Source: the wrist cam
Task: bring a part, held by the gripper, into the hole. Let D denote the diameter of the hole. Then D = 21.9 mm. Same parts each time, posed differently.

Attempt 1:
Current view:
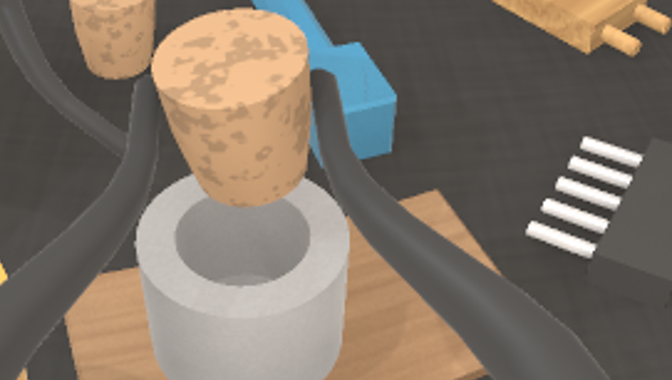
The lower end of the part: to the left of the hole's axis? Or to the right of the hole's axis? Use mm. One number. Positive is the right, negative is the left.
1.8
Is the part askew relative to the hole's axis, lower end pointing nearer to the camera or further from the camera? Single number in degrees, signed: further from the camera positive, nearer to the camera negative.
3.1
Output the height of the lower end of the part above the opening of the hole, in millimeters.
9.7 mm

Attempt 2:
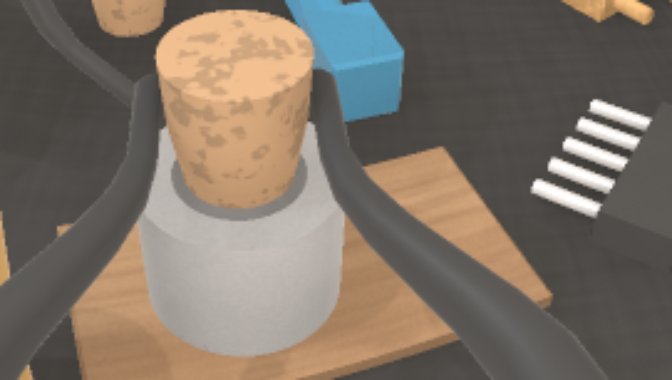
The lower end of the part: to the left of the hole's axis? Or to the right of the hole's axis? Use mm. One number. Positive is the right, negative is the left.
0.0
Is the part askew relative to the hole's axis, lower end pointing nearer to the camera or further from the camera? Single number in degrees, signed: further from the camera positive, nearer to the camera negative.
0.0
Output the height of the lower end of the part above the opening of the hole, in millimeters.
0.7 mm

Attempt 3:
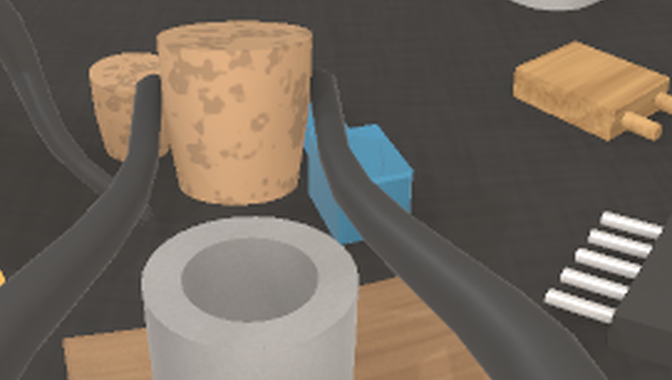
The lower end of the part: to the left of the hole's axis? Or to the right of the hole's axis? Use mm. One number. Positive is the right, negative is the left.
-1.3
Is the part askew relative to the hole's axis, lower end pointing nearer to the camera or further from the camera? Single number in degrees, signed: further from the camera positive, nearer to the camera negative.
-12.7
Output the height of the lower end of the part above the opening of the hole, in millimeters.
17.3 mm

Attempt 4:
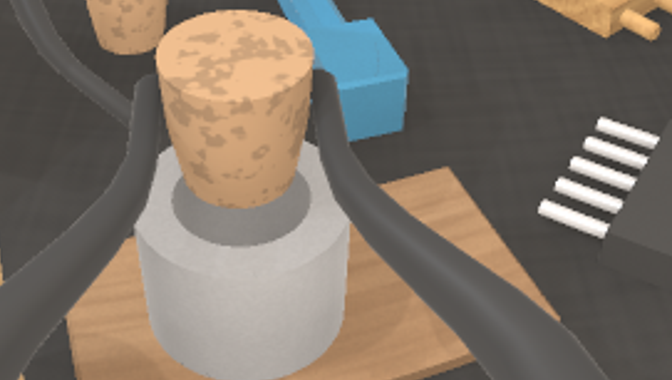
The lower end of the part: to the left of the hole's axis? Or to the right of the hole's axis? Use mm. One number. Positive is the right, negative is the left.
-0.2
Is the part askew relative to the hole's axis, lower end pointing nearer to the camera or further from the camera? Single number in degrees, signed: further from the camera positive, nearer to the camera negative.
0.8
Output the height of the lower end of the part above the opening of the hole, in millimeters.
1.8 mm

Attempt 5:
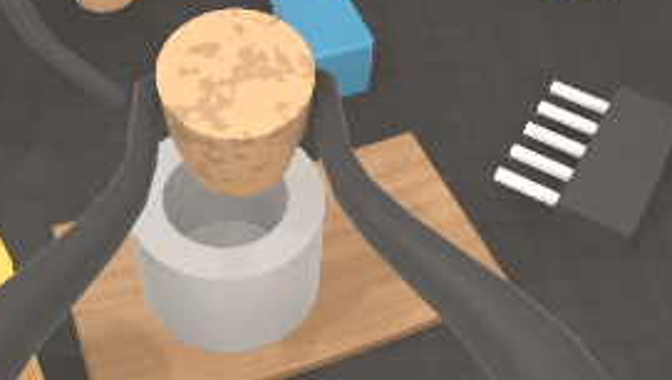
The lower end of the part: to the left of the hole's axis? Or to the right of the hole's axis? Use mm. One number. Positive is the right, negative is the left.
2.5
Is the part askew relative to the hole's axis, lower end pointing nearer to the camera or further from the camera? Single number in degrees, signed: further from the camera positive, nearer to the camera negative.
10.2
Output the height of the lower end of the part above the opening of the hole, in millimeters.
11.0 mm

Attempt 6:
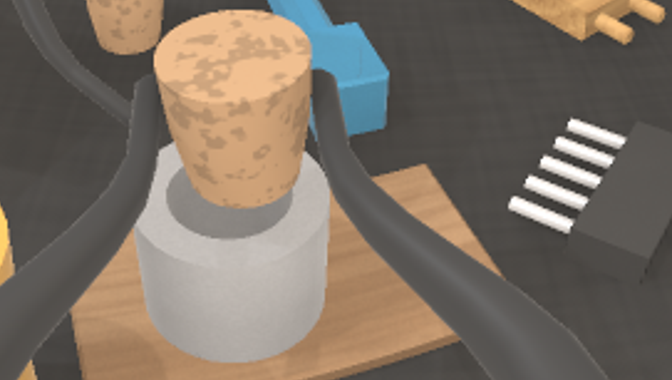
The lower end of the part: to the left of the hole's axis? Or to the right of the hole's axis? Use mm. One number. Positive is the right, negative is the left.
2.6
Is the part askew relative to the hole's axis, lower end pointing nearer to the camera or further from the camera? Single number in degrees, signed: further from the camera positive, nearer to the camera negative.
0.5
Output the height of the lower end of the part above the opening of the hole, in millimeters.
10.8 mm

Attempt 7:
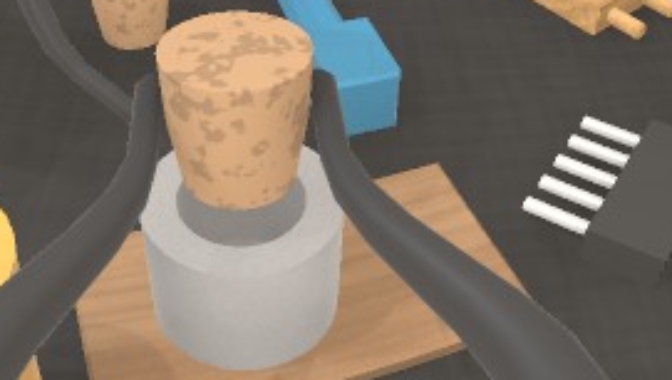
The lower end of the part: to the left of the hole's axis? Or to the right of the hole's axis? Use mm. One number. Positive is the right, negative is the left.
-0.1
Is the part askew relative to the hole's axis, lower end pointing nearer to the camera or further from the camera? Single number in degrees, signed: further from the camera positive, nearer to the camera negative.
-5.3
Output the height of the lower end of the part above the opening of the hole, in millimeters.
9.1 mm

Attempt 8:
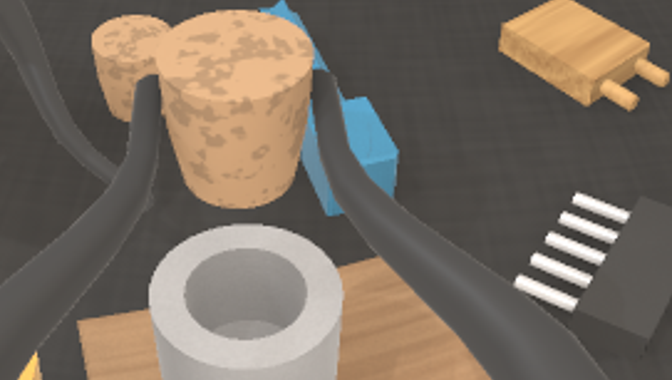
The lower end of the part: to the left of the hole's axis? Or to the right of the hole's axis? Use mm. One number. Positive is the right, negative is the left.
-0.2
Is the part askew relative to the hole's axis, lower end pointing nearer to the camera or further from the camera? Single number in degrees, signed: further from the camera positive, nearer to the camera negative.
0.0
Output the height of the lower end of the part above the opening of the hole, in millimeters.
28.7 mm
